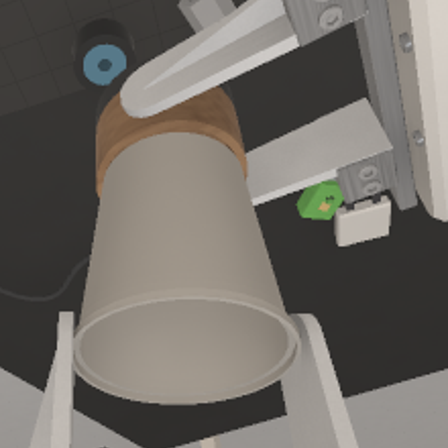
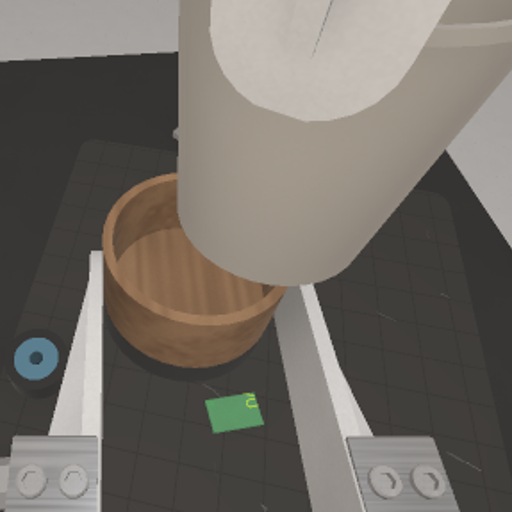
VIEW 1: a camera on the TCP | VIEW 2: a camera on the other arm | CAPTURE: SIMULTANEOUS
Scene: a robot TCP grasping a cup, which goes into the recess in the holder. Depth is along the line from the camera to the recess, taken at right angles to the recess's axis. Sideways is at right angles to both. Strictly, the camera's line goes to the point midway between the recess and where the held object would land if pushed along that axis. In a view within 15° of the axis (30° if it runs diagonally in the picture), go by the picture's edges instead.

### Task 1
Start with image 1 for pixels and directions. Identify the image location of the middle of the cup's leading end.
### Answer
[171, 187]
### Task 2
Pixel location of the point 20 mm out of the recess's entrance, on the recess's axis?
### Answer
[176, 228]
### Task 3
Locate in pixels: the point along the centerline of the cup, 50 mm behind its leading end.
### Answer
[180, 336]
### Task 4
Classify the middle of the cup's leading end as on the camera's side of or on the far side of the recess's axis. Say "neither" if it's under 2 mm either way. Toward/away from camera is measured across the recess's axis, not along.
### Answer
camera's side
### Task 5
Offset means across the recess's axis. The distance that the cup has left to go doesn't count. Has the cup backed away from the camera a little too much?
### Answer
No
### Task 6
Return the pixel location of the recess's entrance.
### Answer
[170, 182]
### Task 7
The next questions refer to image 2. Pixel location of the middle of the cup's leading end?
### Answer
[267, 212]
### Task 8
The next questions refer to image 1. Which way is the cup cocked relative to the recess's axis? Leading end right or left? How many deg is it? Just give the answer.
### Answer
right, 2.2°
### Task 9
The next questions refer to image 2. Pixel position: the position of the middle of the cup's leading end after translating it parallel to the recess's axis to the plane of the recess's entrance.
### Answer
[251, 254]
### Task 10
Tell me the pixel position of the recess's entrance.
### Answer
[197, 239]
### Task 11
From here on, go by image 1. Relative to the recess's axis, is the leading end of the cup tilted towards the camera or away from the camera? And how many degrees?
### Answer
towards, 1.1°
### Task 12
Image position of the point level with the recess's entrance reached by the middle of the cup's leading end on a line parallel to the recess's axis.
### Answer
[167, 150]
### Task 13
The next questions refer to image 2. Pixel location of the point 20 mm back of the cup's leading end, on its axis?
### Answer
[292, 141]
